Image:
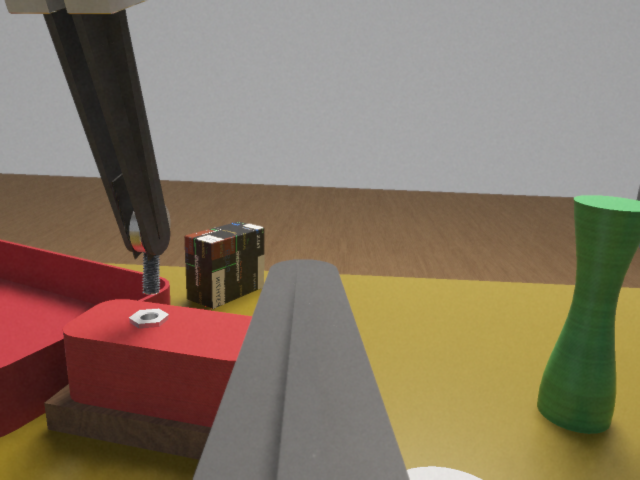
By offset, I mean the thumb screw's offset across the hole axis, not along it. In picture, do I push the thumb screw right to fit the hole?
No
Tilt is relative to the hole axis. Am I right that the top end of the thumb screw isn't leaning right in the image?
No
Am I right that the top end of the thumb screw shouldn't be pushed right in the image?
Yes
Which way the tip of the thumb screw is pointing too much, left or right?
It points too much to the left.
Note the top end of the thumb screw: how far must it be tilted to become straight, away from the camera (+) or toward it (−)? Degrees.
-8°
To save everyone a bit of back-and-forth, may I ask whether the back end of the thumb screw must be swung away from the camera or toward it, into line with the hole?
Toward
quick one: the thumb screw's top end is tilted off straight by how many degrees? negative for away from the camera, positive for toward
-8°
